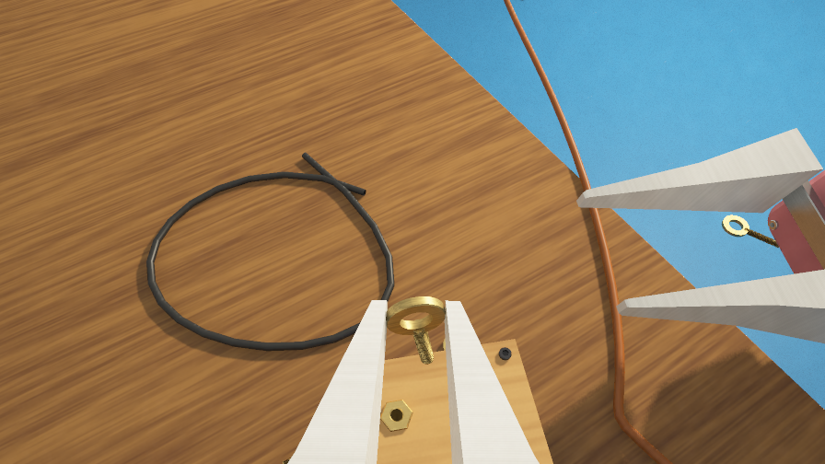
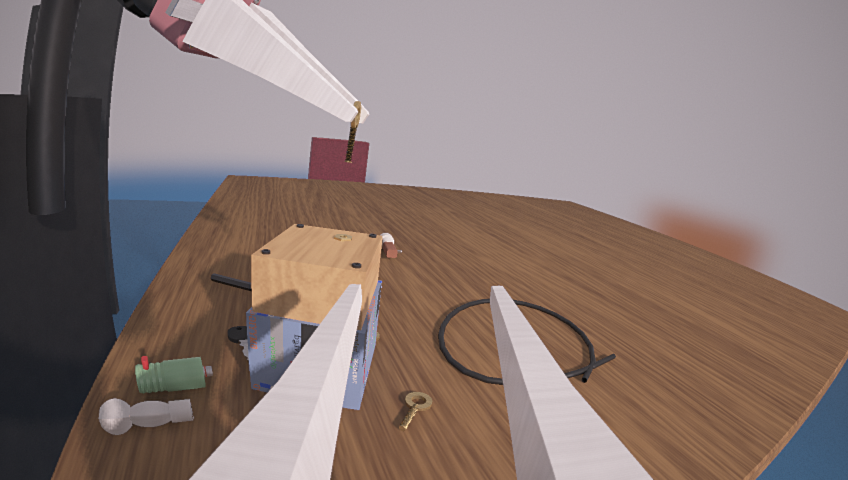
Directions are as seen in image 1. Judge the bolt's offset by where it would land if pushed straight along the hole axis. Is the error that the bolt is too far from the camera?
Yes
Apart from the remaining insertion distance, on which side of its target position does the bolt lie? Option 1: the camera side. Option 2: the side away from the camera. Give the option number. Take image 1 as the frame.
2
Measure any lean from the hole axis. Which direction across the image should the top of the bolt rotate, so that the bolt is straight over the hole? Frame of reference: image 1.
Right
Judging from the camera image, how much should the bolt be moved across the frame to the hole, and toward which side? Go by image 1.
9.9 mm toward the left
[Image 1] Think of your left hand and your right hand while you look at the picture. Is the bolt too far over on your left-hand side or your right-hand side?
It's too far over on the right-hand side.
